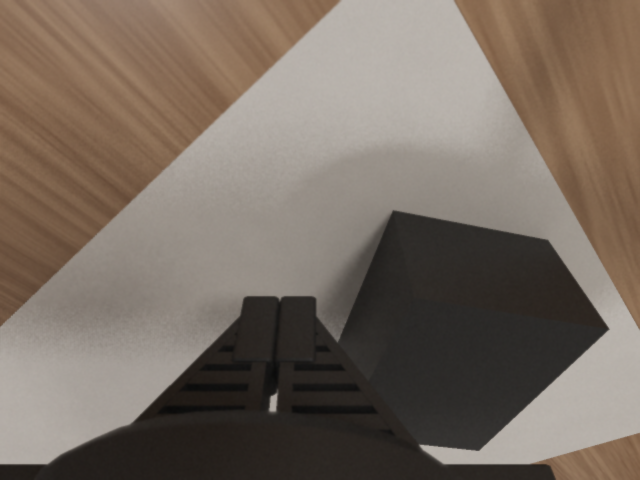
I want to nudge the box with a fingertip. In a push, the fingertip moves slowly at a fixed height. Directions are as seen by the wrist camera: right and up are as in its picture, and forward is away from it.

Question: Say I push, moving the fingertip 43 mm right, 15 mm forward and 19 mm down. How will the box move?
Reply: It slides along with almost no turn.

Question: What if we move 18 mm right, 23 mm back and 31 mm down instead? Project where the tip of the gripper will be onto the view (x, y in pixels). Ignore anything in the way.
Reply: (346, 459)

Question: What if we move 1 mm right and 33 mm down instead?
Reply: (286, 426)

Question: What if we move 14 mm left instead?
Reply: (233, 315)

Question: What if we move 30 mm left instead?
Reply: (178, 314)

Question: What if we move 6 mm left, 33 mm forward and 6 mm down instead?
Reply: (274, 313)

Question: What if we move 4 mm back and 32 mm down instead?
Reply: (280, 427)

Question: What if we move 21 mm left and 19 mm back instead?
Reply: (190, 329)

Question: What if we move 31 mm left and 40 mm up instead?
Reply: (175, 178)
